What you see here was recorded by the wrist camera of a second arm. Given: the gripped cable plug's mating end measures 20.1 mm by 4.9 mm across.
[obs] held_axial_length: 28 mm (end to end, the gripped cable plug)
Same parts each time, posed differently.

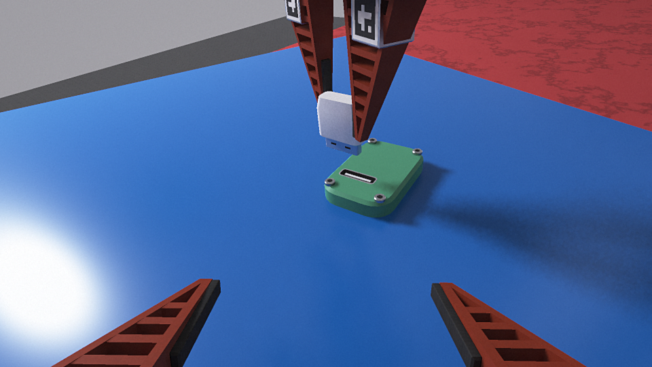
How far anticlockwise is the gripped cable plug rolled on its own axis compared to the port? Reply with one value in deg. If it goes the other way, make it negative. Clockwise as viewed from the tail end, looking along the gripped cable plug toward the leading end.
-3.1
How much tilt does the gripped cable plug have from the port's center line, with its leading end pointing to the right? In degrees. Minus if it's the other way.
0.8
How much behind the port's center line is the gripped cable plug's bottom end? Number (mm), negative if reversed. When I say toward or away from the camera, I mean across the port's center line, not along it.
-1.2
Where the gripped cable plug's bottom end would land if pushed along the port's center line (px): (345, 177)

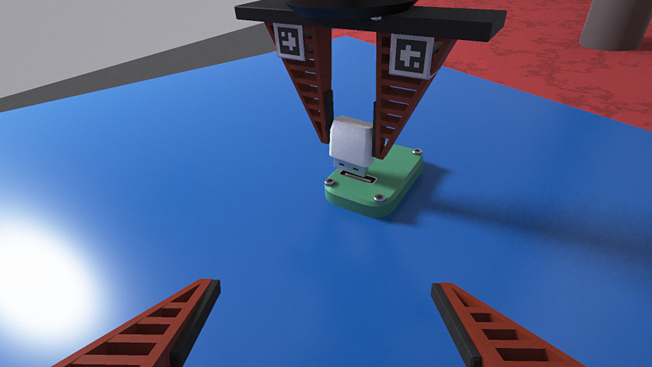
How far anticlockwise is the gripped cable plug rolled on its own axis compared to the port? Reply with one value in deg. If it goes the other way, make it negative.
-0.3
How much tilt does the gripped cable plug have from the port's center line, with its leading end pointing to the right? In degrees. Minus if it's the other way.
-5.8
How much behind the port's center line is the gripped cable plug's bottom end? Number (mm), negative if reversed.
2.1
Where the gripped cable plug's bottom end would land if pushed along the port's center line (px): (350, 174)

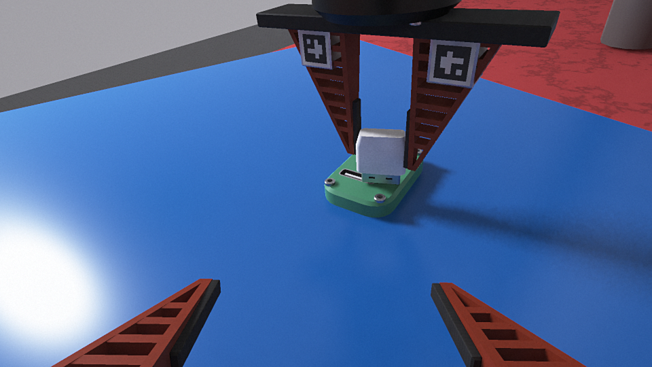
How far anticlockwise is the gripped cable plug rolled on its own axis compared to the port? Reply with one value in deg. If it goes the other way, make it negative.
20.1
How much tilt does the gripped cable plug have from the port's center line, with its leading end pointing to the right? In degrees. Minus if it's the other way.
0.0
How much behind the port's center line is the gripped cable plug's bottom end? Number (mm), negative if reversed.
-6.9
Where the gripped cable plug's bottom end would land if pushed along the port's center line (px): (380, 183)

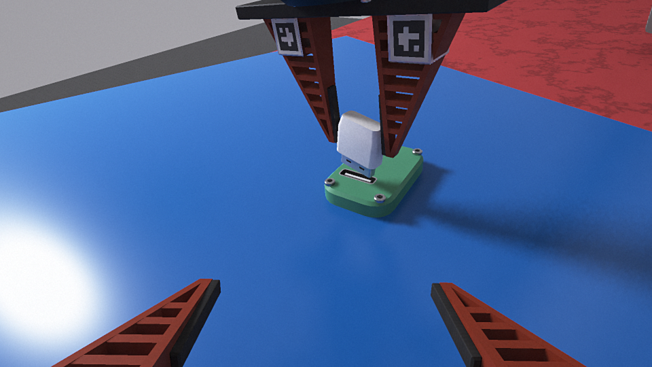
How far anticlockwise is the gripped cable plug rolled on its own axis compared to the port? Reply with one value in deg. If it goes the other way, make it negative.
-10.2
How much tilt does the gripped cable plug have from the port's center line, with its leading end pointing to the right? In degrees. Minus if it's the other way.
-6.3
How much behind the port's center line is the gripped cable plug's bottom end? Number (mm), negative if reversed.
-4.7
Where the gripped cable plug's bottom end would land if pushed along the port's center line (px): (357, 181)

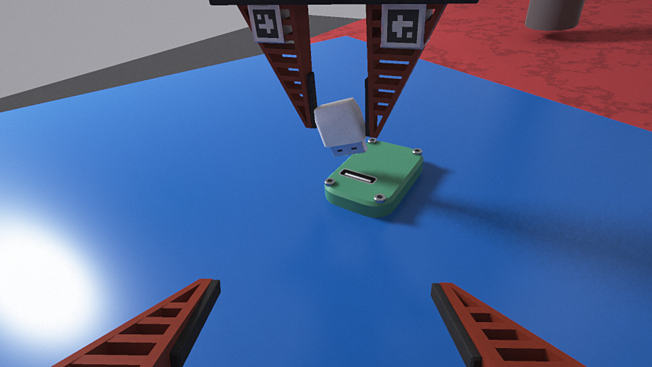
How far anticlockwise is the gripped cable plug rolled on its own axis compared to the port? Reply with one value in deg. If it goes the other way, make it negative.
8.5
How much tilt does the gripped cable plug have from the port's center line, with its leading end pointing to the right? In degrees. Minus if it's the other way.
16.3
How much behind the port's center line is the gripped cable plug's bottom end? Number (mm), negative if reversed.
5.1
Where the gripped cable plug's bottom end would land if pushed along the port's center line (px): (351, 171)

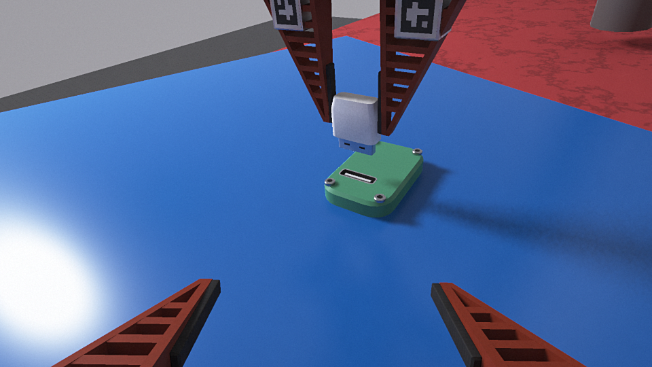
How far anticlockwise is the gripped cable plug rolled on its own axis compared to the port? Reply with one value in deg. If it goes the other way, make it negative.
0.0
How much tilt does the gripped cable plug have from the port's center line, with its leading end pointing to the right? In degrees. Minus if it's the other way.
0.0
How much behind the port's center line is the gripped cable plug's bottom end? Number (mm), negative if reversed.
0.0
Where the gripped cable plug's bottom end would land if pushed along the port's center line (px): (357, 176)

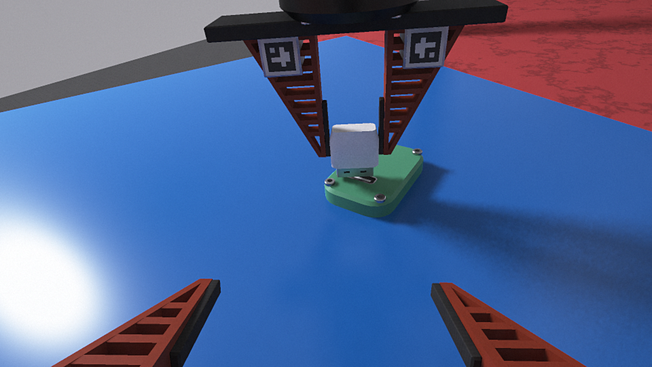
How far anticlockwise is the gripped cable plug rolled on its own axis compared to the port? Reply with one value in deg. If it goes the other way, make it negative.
30.8
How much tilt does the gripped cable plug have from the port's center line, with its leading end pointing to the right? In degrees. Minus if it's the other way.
0.0
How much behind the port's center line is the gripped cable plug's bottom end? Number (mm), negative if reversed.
-1.2
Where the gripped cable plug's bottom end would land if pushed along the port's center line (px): (355, 177)

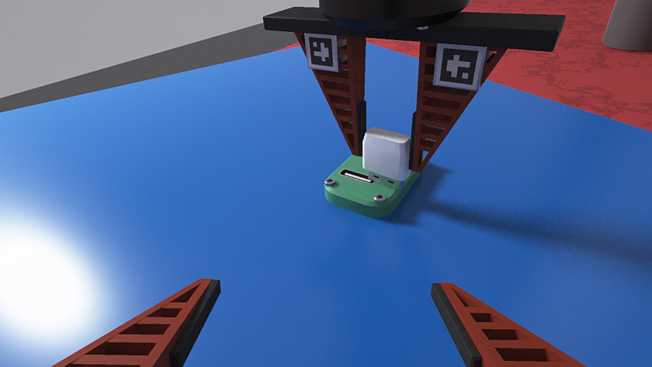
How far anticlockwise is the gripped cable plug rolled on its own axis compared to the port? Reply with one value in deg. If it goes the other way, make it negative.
-3.9
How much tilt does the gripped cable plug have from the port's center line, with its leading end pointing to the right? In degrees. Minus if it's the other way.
0.0
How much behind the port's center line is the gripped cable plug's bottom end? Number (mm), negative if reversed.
-5.9
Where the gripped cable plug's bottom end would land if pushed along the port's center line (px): (385, 182)
